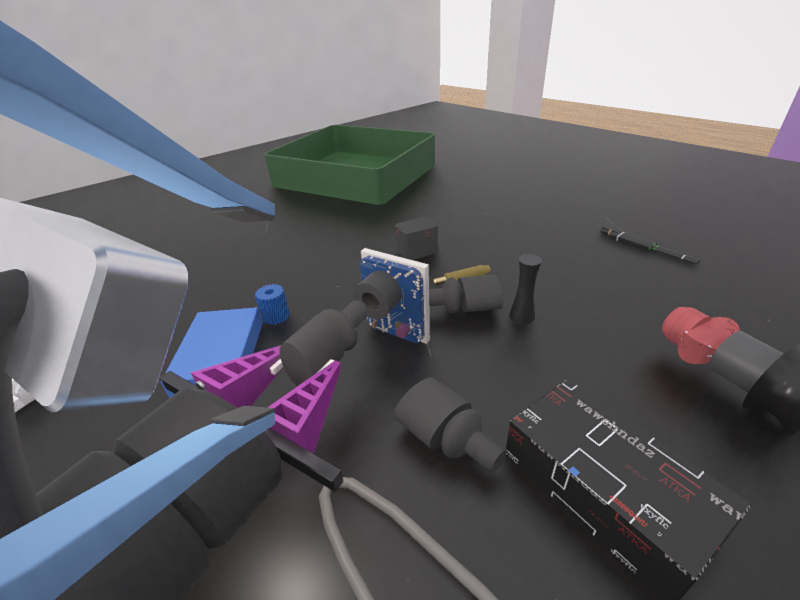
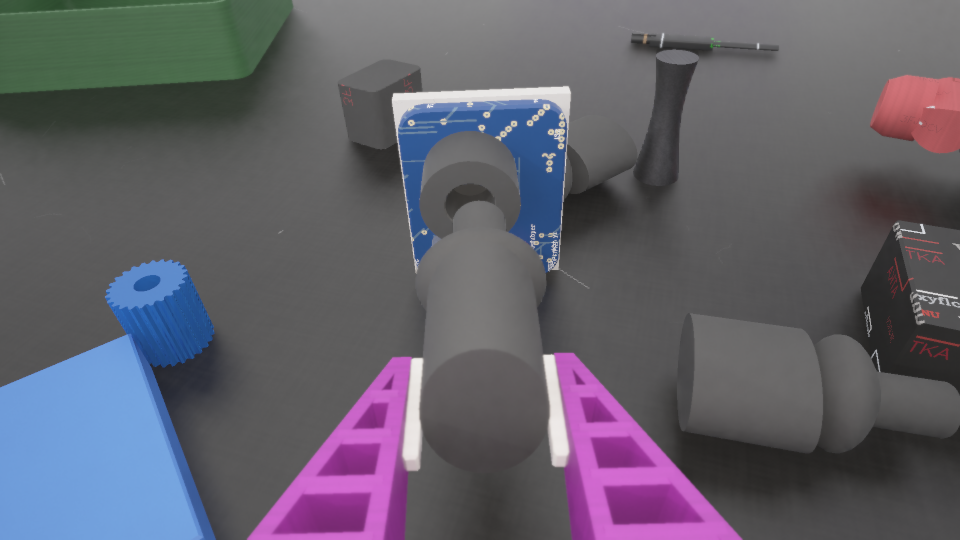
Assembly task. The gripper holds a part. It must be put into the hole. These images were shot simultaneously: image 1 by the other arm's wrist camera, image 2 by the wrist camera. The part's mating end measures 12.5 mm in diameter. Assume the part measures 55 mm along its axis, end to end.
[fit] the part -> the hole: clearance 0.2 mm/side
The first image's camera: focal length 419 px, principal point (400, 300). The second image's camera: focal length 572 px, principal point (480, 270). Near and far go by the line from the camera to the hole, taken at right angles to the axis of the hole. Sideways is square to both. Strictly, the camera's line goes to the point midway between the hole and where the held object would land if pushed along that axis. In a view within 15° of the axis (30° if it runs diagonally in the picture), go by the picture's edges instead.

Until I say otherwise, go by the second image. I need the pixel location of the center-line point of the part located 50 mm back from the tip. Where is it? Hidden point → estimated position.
(484, 391)

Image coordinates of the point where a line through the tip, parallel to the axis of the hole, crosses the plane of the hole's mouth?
(478, 191)

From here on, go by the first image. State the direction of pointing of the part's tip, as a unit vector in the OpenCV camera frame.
[0.52, -0.52, 0.67]

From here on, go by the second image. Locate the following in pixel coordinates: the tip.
(479, 221)

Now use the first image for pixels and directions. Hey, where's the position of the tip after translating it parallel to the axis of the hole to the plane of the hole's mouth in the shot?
(372, 297)

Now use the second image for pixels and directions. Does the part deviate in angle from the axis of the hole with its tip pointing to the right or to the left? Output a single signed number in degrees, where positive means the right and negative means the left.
0

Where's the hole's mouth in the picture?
(470, 206)

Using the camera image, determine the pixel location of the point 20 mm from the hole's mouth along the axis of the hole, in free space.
(470, 253)

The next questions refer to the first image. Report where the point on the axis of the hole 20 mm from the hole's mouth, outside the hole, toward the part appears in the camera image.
(351, 319)

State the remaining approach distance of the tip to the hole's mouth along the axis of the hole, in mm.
13.3 mm

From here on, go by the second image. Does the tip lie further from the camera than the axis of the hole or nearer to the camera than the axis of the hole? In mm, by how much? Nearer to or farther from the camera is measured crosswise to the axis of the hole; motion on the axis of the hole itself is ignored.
nearer, 4.3 mm

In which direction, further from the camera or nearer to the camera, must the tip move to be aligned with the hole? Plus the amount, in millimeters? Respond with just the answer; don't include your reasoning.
further, 4.3 mm

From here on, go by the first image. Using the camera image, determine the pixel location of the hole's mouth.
(370, 301)

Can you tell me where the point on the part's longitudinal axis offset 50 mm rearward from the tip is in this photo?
(303, 361)

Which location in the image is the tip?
(360, 308)
